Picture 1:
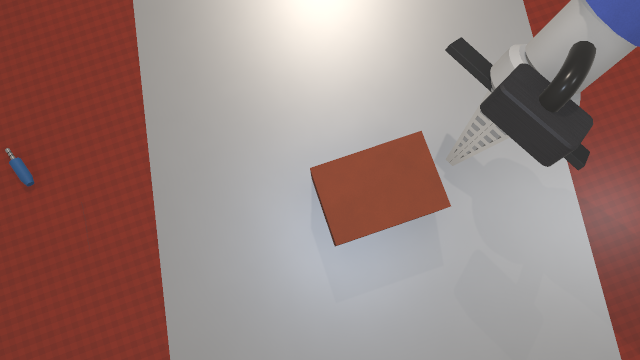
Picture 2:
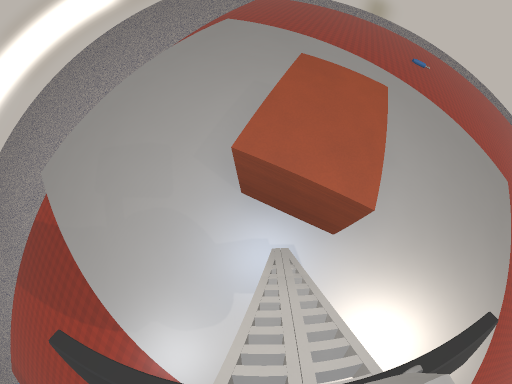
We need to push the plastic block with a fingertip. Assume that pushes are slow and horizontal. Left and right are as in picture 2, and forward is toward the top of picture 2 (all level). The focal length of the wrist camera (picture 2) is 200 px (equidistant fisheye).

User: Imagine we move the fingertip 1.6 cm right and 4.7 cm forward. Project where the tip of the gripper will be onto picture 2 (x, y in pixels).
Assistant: (304, 171)

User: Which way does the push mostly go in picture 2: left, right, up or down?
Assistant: up

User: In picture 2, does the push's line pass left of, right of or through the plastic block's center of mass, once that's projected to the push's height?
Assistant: Through it

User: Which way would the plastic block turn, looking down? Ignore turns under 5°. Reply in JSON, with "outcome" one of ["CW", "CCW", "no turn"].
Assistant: {"outcome": "no turn"}
